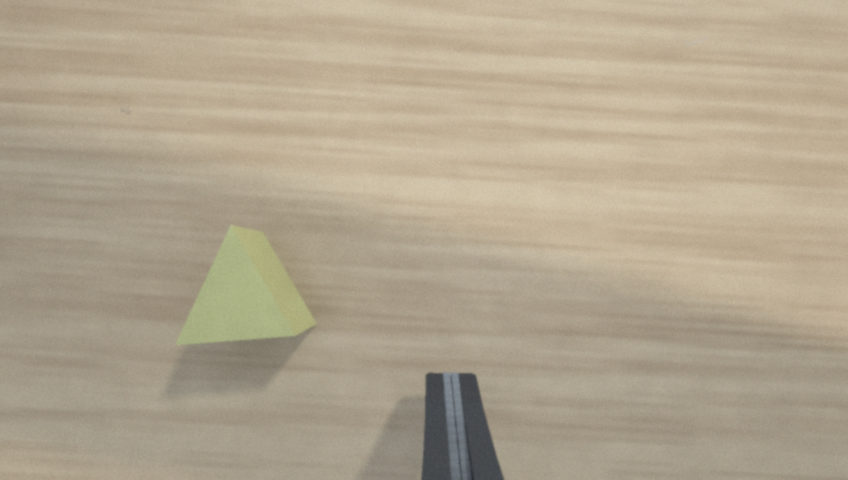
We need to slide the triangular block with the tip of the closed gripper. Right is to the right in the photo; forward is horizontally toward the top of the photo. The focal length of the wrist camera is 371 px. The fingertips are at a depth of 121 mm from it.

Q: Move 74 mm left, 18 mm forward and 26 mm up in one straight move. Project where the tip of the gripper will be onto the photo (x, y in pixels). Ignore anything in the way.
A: [168, 340]

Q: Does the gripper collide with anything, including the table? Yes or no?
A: No
